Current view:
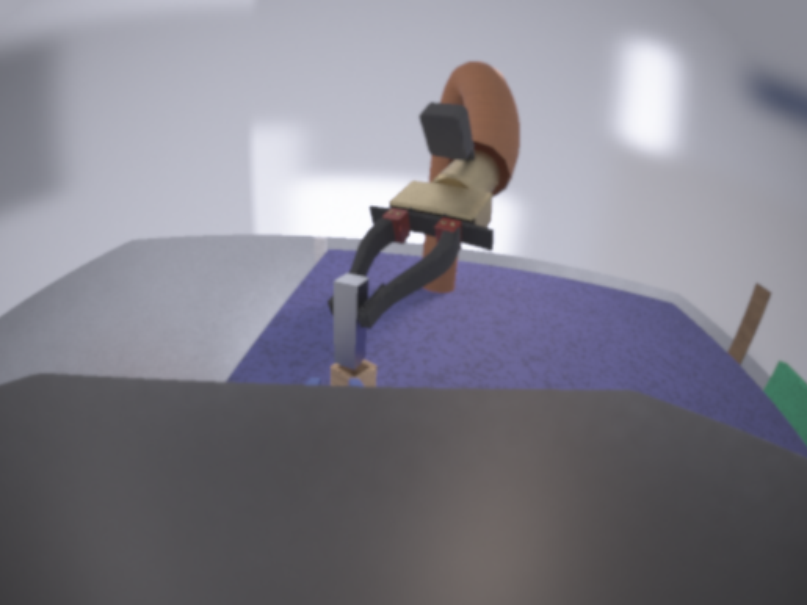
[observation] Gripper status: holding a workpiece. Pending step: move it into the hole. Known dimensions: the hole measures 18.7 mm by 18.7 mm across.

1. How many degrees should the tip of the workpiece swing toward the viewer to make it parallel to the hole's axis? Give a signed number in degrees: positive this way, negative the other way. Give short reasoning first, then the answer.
If it were straight, the workpiece would be seen about 56° from end-on
It's seen about 56° from end-on
Its back end leans 56 - 56 = 0°
So: 0
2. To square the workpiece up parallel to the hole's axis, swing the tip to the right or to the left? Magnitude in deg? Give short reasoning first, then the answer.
Tip at [349, 360]
50 mm back along its center line: [351, 302]
If it were straight, that would be at [351, 302]
The difference has a component of 0.0 px to the right
At about 1.41 px/mm, that's 0.0 / 1.41 = 0.0 mm
Its back end leans asin(0.0 / 50) = 0° that way
So: 0°
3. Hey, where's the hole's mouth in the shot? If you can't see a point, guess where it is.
[353, 366]
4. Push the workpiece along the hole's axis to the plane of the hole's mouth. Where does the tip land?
[349, 368]
